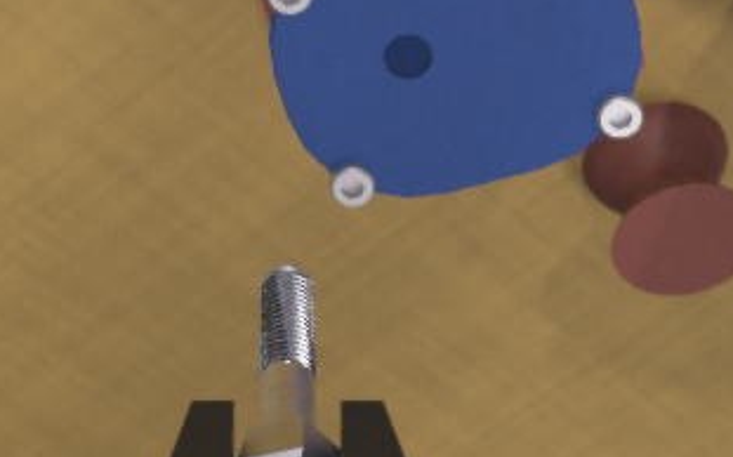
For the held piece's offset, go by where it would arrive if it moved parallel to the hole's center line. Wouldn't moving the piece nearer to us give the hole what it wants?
Yes
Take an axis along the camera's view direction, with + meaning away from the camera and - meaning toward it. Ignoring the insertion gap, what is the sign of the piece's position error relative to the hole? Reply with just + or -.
+
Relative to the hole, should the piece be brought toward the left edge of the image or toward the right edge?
It should be brought toward the right edge.
